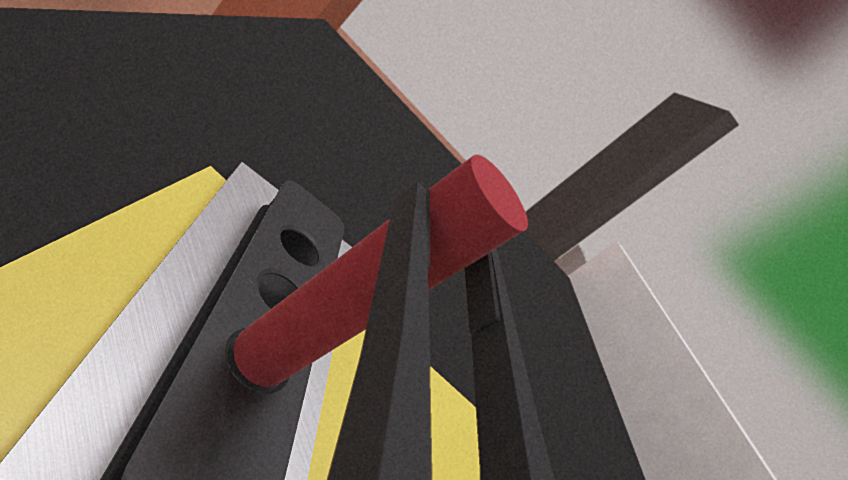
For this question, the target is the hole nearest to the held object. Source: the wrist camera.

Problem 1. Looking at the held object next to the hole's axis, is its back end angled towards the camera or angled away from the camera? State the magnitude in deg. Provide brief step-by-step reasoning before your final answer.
If it were straight, the held object would be seen about 47° from end-on
It's seen about 39° from end-on
Its back end leans 47 - 39 = 8° towards the camera, so its tip points away from the camera
=> towards, 8°
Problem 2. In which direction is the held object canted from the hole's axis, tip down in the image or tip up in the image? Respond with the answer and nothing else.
up
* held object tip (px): (263, 355)
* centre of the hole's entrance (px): (259, 359)
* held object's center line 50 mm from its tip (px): (336, 304)
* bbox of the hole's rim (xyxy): [229, 331, 286, 389]
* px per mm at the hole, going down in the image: 2.3
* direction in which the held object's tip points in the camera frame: [-0.73, 0.50, 0.47]
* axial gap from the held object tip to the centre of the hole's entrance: 3.6 mm
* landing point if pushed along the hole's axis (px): (259, 359)
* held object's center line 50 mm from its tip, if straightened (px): (338, 289)
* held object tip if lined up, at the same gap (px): (264, 355)
